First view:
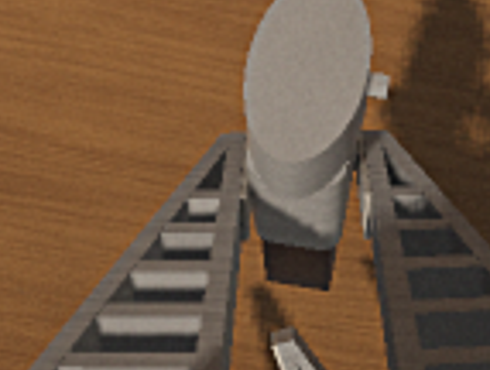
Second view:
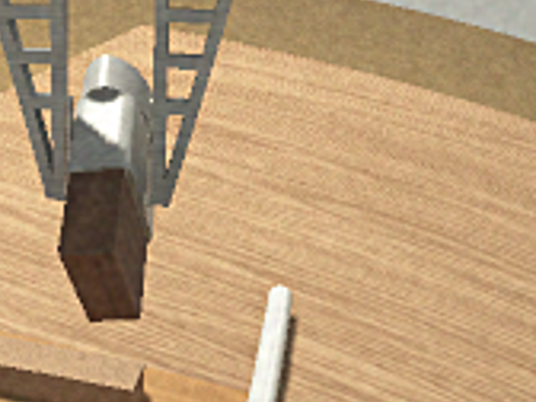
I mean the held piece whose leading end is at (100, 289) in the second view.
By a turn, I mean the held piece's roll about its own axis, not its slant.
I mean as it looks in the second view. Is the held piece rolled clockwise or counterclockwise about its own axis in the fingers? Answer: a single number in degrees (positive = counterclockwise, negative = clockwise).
11
